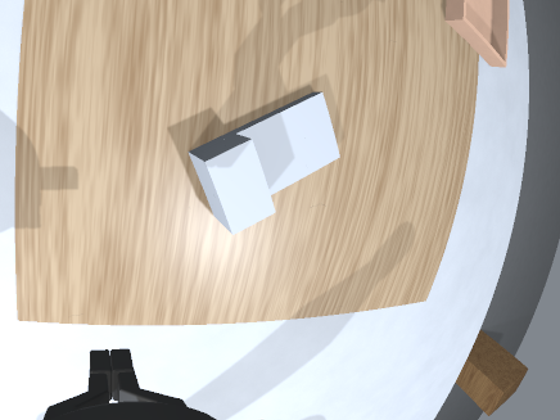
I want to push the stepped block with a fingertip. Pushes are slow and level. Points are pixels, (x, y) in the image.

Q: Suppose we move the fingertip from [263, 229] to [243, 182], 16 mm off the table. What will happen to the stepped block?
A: It slides, and turns clockwise by about 25° (seen from above).
